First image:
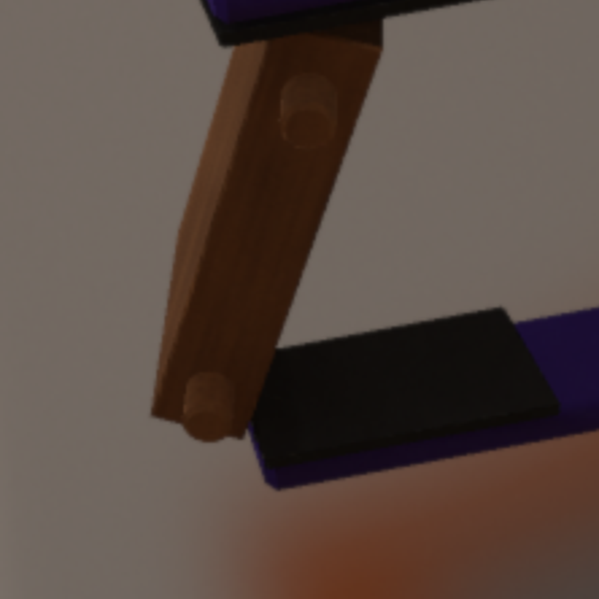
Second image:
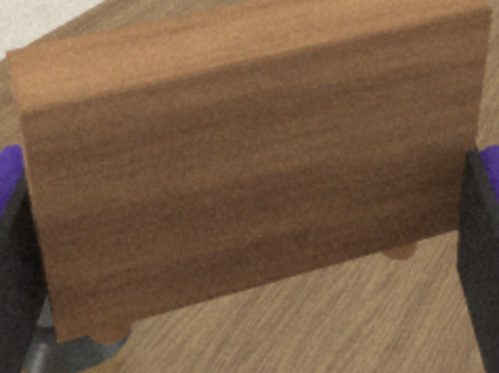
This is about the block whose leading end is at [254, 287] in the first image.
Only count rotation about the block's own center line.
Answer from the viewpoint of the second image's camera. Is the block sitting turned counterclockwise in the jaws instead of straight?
yes
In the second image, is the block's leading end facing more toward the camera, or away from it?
away
